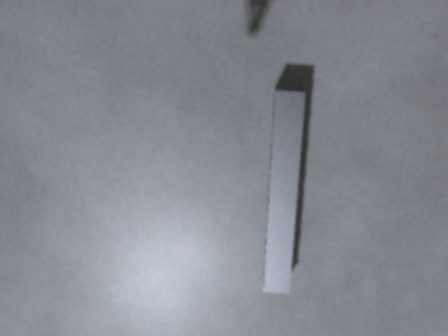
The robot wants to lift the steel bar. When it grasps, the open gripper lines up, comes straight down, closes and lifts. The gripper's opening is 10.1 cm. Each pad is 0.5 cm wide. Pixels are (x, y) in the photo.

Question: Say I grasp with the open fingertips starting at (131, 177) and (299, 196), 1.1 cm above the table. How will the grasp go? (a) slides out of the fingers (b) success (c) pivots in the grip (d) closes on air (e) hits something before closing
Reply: b
